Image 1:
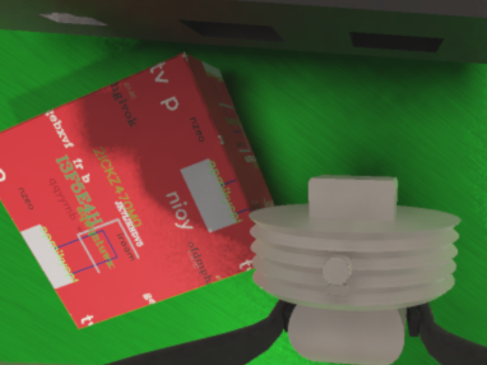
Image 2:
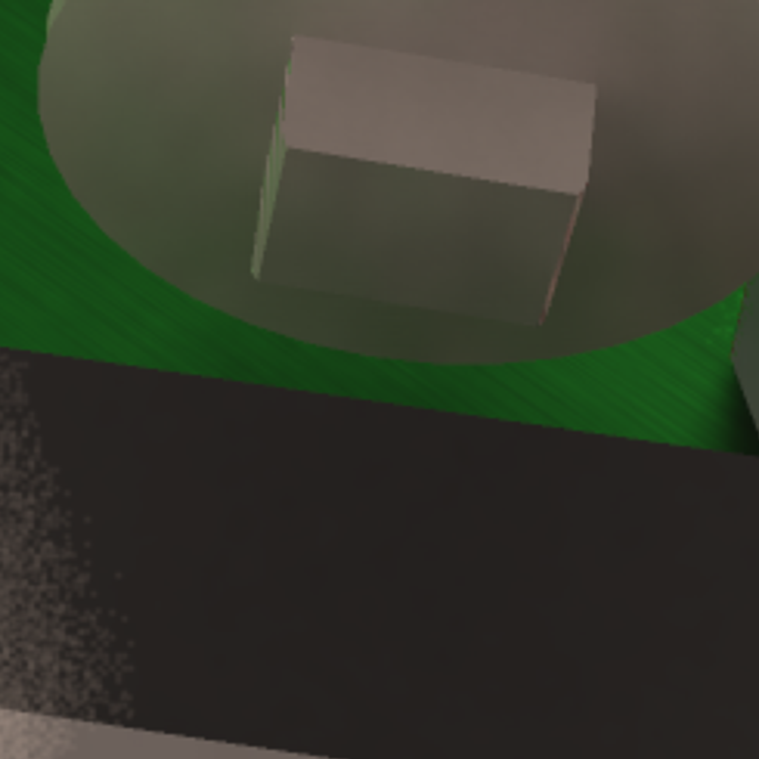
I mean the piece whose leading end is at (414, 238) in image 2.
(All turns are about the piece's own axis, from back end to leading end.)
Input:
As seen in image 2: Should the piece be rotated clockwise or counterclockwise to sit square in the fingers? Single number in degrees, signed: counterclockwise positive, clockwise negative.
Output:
+5
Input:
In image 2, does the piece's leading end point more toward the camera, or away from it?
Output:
toward
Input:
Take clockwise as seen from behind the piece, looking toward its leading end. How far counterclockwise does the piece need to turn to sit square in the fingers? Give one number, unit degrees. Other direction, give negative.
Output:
-5
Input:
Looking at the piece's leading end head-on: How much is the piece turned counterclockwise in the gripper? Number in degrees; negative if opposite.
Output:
-5
